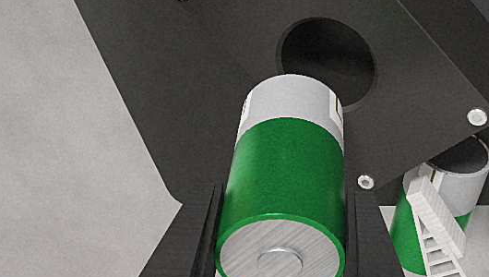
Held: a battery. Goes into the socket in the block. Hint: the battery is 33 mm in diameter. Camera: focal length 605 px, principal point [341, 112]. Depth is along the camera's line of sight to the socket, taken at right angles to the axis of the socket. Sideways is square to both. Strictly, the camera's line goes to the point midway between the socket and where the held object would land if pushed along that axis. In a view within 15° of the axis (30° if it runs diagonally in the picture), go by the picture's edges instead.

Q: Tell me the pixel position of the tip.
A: [293, 115]
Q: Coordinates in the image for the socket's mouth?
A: [325, 67]
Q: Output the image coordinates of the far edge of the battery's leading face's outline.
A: [271, 149]
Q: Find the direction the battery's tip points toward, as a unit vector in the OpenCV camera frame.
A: [-0.01, -0.59, 0.81]
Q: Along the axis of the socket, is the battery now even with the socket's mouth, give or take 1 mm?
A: No
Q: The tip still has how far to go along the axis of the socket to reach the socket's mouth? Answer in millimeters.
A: 18.4 mm
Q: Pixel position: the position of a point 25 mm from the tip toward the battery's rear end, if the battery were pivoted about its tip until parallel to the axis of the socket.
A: [262, 160]
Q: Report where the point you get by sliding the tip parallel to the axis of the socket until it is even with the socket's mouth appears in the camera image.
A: [312, 88]
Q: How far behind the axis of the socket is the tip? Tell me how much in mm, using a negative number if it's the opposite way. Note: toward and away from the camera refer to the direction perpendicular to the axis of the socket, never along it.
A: 10.7
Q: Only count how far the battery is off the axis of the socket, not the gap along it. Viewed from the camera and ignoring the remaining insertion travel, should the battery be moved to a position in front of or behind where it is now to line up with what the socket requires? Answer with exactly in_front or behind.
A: in_front
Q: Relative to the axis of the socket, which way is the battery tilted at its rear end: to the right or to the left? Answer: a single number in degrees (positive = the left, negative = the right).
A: -17.0
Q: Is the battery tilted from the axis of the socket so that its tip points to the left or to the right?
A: Left
